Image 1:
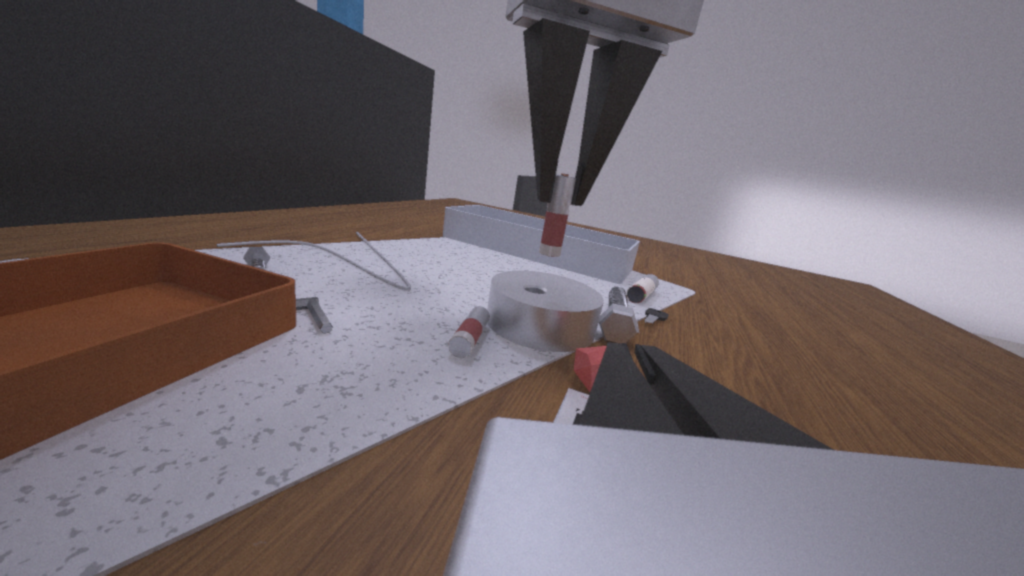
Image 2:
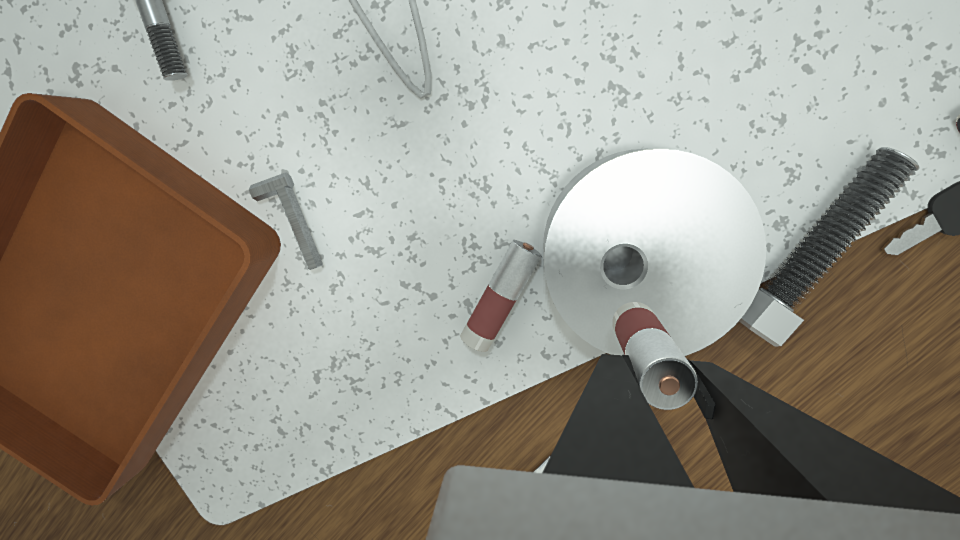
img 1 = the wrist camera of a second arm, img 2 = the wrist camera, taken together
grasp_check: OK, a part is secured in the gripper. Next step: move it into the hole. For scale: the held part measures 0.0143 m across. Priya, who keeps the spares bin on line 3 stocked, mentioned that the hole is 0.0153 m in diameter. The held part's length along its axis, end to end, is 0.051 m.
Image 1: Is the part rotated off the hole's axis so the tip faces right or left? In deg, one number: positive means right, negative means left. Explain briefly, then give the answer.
Tip at (549, 254)
50 mm back along its center line: (564, 175)
If it were straight, that would be at (564, 175)
The difference has a component of 0.0 px left
At about 1.63 px/mm, that's 0.0 / 1.63 = 0.0 mm
Its rear end leans asin(0.0 / 50) = 0° that way
Answer: 0
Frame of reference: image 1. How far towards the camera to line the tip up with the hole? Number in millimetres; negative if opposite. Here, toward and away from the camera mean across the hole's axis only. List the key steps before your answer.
Image 1: tip at (549, 254), hole at (535, 289)
Image 2: tip at (633, 321), hole at (624, 266)
Let g be the gap along the axis, d the offset away from image 1's camera, and s the offset to the right in image 1
s ≈ 5.0 mm
In image 1 it looks 24.3 mm out along the axis: 0.95 g + 0.31 d = 24.3
In image 2 it looks -8.2 mm across the axis (right is positive): 0.9 d + 0.44 s = -8.2
Solving: g = 29.3 mm, d = -11.6 mm
Answer: -11.6
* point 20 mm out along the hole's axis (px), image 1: (540, 262)
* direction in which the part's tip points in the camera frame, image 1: [-0.15, 0.93, 0.32]
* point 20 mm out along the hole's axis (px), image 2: (633, 279)
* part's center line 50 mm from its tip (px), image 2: (668, 384)
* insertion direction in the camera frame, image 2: [0.09, -0.23, 0.97]
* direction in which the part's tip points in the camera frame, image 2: [0.09, -0.23, 0.97]
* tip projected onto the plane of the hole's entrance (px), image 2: (620, 298)
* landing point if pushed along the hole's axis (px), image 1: (541, 295)
